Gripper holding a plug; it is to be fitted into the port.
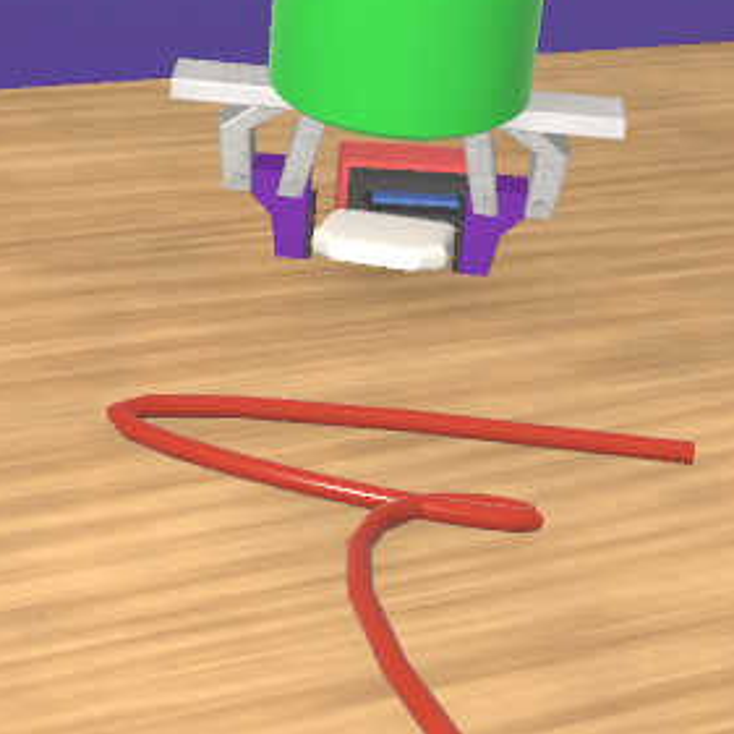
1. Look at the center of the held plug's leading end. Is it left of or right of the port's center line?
left
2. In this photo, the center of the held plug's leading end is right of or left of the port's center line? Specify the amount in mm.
6.7 mm left
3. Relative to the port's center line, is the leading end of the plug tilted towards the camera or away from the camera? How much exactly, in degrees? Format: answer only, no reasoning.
9° away
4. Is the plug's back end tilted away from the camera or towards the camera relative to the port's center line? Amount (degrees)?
9° towards
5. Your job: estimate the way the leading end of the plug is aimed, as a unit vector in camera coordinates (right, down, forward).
[0.24, -0.25, 0.94]
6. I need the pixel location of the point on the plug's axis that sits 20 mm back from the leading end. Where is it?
[384, 241]
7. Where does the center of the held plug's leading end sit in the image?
[398, 225]
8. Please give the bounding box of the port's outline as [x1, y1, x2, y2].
[361, 189, 470, 216]
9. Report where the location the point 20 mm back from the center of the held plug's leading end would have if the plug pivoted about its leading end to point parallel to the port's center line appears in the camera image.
[403, 247]
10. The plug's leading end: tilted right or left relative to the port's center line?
right
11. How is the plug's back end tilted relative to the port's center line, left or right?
left
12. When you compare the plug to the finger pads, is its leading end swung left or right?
right
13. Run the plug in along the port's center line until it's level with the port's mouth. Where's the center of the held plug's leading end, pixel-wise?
[394, 210]
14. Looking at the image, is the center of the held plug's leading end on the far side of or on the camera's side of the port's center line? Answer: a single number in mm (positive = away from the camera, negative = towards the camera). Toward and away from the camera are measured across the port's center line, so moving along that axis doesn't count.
0.6
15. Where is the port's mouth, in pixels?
[415, 202]
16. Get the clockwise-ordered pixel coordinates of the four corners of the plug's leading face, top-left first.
[346, 207], [452, 222], [450, 242], [344, 227]
